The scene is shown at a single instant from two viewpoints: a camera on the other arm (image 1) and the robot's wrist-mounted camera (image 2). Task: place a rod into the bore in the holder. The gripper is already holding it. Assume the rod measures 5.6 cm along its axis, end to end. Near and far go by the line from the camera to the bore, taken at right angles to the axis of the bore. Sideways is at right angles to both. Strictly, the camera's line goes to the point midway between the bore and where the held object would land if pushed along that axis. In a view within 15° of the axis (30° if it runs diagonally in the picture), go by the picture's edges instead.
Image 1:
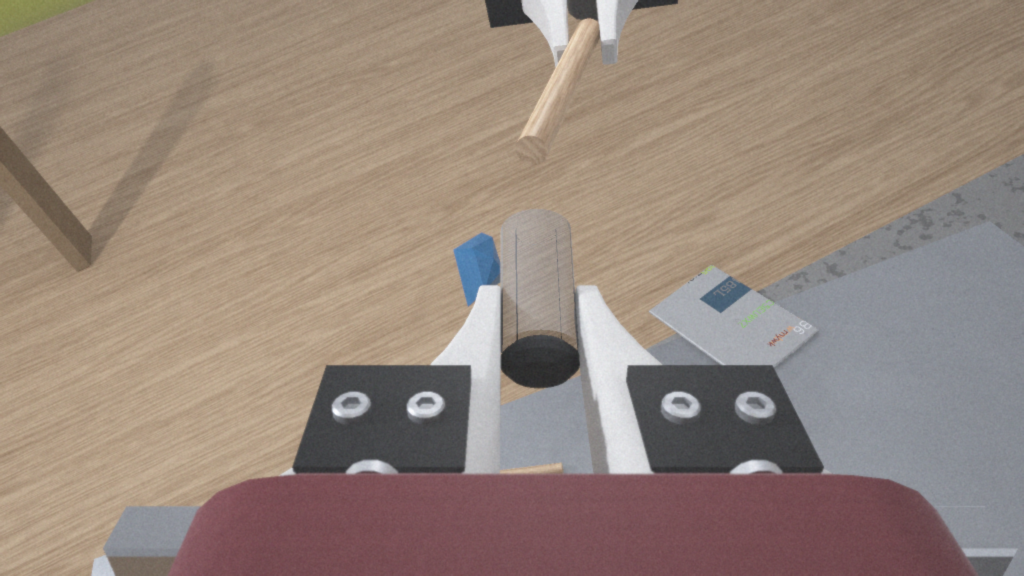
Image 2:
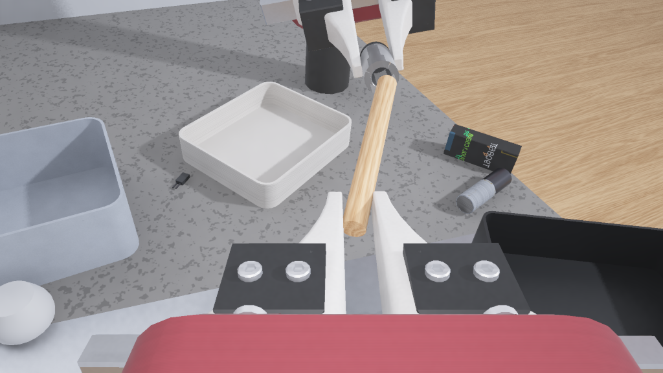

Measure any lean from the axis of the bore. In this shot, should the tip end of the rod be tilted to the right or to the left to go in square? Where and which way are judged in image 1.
It should be tilted to the right.
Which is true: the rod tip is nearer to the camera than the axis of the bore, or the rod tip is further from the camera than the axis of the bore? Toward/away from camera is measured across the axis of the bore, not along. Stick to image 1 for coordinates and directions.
Nearer
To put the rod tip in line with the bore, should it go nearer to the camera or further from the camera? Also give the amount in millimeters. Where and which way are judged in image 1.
Further, 3.3 mm
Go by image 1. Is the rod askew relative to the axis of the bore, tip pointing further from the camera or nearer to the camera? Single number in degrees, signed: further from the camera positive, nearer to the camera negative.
-16
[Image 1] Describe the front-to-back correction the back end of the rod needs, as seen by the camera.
Leaning toward the camera
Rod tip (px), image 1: (531, 150)
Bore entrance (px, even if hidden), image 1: (535, 231)
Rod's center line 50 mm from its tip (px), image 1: (584, 40)
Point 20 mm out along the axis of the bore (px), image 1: (533, 144)
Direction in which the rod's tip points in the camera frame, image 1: [-0.27, 0.62, -0.73]
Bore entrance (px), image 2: (381, 77)
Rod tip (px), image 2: (387, 83)
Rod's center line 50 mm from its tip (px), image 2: (357, 209)
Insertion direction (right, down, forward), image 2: [0.00, -0.50, 0.86]
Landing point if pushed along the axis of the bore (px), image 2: (381, 68)
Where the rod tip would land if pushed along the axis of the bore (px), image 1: (533, 219)
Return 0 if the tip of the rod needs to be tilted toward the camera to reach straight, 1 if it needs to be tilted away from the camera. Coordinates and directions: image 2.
1
